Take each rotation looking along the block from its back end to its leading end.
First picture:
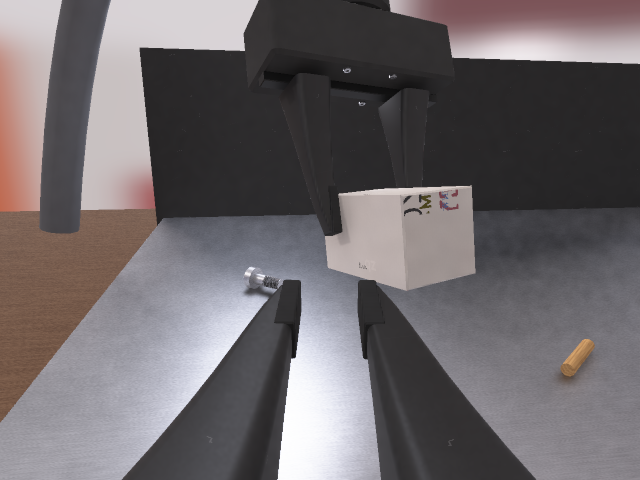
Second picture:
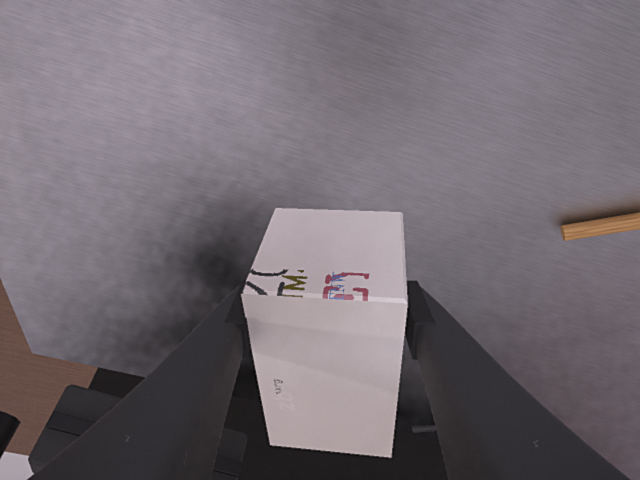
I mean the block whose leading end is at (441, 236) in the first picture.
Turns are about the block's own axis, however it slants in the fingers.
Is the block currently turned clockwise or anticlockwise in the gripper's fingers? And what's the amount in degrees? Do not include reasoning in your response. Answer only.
6° clockwise

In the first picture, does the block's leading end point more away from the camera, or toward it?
toward
